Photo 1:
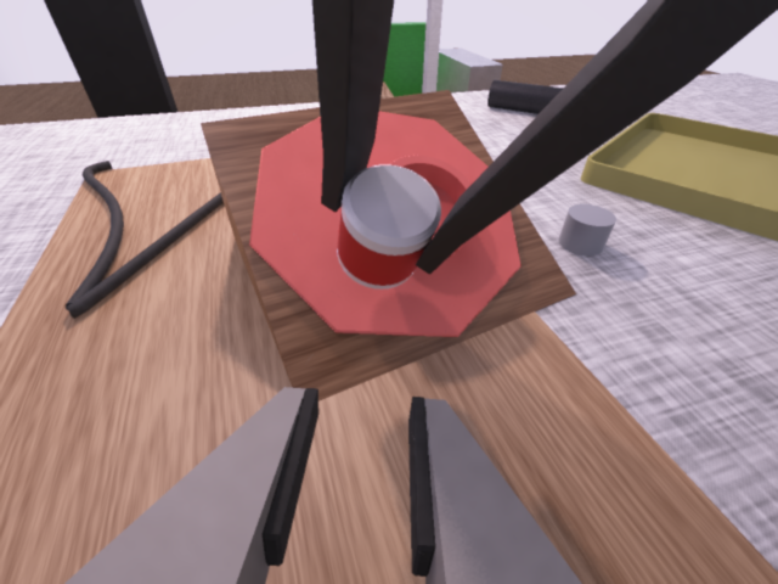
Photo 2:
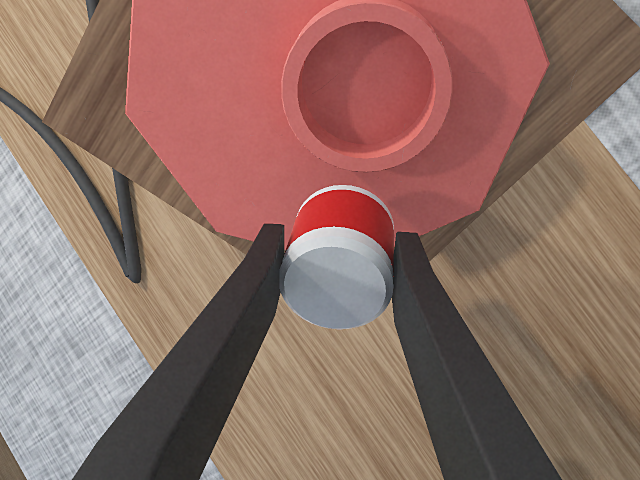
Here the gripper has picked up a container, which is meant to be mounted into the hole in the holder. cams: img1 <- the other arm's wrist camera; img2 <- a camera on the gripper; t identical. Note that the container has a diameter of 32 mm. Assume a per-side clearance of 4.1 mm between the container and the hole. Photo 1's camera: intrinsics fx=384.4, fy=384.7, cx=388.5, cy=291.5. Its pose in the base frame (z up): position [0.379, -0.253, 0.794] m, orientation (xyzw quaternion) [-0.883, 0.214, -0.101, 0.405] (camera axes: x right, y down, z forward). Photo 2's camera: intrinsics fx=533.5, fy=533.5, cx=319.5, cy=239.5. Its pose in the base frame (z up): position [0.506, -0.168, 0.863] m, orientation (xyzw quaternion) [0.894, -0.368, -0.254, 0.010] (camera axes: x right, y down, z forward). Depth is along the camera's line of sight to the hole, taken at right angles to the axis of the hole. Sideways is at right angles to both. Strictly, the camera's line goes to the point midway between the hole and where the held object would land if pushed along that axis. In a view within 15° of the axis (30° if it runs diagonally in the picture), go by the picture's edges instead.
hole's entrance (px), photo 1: (429, 197)
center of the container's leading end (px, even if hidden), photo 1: (377, 254)
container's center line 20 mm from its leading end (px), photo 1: (386, 225)
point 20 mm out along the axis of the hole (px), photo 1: (444, 167)
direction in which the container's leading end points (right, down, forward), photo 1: [-0.18, 0.41, 0.89]
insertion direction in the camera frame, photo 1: [-0.22, 0.40, 0.89]
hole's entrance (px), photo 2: (365, 94)
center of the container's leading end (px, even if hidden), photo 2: (344, 226)
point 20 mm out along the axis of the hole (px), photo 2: (364, 116)
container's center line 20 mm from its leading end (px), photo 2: (339, 260)
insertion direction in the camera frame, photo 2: [0.08, -0.52, 0.85]
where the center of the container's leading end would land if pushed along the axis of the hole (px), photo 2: (345, 219)
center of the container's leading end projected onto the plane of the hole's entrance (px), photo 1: (375, 259)
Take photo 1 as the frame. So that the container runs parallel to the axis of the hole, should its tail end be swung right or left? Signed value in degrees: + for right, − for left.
+2.3
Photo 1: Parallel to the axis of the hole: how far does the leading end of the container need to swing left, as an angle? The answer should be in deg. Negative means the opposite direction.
+2.3
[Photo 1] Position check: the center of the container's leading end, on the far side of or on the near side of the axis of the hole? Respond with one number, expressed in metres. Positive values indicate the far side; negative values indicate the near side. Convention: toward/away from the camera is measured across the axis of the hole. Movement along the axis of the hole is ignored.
-0.041
